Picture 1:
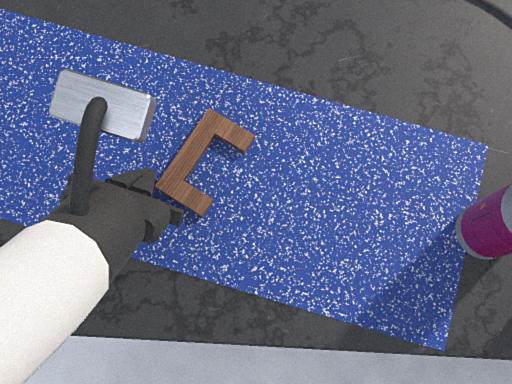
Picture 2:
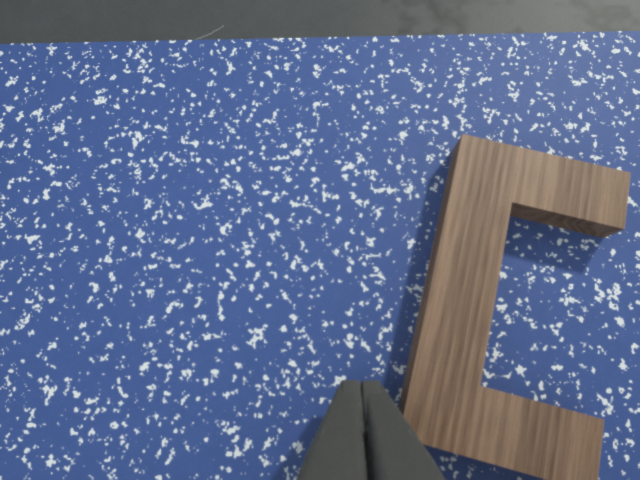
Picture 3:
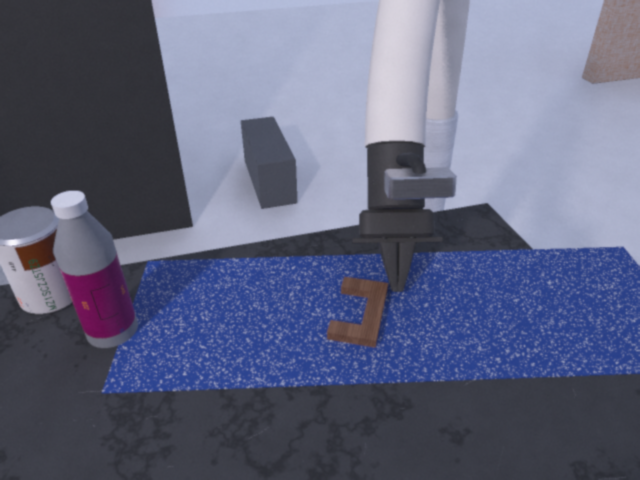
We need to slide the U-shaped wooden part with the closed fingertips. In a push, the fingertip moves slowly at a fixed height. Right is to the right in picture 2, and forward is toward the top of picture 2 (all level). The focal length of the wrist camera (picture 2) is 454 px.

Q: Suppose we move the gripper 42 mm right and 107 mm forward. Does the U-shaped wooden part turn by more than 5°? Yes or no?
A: No
